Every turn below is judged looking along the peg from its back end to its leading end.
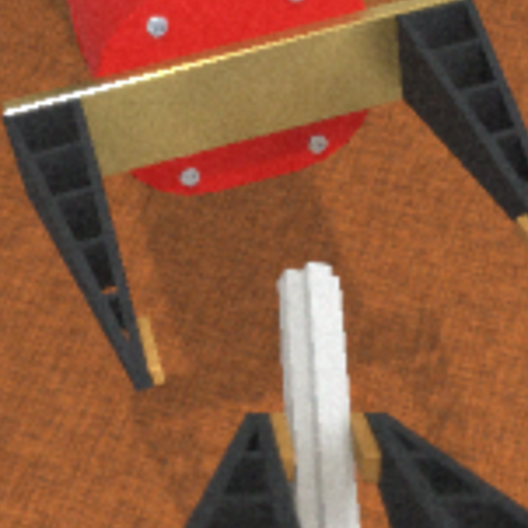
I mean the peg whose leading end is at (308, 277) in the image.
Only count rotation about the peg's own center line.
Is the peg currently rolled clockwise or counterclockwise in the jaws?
Clockwise
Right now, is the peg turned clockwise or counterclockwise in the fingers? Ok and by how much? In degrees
Clockwise, 17°
